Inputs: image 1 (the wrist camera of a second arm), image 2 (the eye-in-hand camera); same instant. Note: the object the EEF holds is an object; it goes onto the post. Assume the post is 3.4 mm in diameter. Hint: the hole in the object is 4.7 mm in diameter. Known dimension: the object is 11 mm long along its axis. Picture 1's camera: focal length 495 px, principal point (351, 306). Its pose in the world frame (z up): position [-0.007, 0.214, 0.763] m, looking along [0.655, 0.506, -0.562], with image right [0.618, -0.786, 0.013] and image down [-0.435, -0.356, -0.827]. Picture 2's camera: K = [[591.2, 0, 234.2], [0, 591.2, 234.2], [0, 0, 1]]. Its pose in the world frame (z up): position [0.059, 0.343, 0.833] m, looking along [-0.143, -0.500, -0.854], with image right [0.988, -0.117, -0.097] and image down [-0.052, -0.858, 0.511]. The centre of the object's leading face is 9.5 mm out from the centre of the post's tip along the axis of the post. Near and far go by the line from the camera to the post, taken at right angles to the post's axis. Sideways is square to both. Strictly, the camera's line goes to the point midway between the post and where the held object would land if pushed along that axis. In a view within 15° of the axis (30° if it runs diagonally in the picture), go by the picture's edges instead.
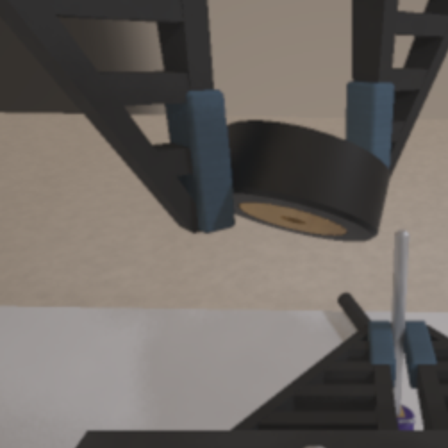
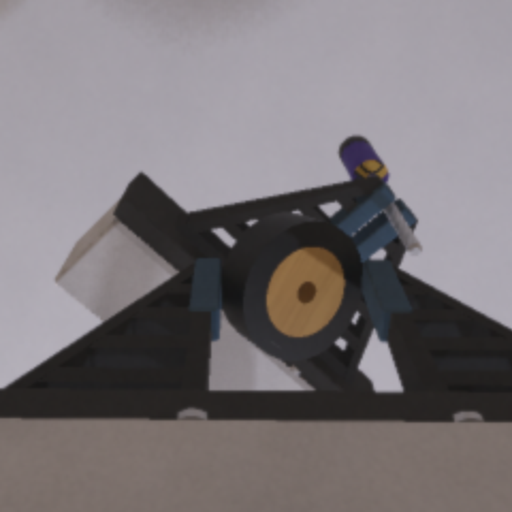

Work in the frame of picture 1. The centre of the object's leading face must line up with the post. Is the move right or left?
right
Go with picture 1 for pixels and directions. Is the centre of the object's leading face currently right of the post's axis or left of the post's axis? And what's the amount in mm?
21.1 mm left
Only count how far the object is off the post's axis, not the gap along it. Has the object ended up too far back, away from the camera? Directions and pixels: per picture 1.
No
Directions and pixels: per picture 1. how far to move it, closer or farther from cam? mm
farther, 24.5 mm
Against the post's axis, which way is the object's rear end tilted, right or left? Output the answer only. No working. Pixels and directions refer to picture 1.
right
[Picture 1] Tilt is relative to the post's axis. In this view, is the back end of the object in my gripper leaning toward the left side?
No
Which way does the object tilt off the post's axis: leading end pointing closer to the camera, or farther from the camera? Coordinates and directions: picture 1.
closer
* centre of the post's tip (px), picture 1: (402, 230)
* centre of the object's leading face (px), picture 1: (293, 220)
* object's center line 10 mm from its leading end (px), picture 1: (306, 163)
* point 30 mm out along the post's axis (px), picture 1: (408, 83)
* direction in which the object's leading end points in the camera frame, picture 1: [-0.21, 0.98, -0.03]
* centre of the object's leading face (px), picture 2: (278, 277)
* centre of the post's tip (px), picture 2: (416, 251)
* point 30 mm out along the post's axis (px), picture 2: (459, 323)
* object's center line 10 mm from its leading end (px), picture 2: (304, 291)
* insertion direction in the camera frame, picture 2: [0.01, -0.42, 0.91]
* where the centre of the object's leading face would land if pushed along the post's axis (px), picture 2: (275, 258)
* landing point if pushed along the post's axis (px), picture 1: (296, 272)
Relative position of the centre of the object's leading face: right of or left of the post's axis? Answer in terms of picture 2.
left
